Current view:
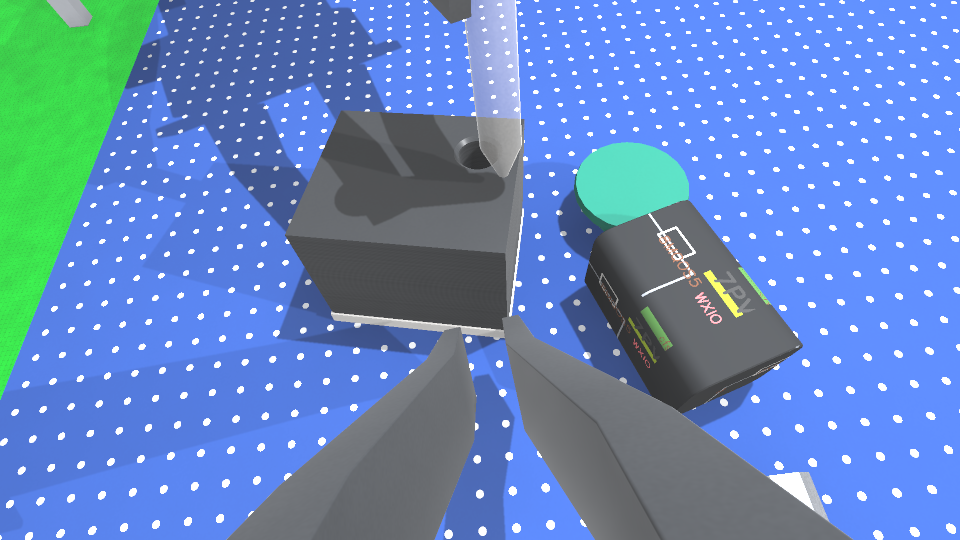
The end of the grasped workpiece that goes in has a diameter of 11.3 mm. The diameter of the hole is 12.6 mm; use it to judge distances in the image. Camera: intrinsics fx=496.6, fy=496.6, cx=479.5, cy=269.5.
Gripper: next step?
Tilt the grasped workpiece's rear end 2 degrees to the right and 6 degrees toward the viewer, pivoting on its tip. Move the grasped workpiece 7.0 mm to the left and 14.1 mm away from the viewer. Then slide it straight in.
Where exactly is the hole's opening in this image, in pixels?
(478, 151)
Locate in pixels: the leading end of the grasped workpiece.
(503, 174)
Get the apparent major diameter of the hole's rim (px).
41 px
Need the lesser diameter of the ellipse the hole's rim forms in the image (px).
28 px
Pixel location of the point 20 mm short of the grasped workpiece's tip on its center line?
(498, 111)
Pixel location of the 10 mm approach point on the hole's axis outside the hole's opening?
(476, 125)
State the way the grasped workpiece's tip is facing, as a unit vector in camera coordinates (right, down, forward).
[0.10, 0.64, 0.76]
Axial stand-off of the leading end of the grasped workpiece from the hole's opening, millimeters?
4.1 mm
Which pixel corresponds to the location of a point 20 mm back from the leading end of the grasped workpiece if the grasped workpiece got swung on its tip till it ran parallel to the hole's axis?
(501, 116)
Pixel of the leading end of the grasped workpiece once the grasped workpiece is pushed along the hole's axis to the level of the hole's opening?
(503, 184)
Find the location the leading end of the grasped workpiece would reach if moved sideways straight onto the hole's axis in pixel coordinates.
(477, 141)
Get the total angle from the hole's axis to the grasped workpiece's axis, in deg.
6 degrees
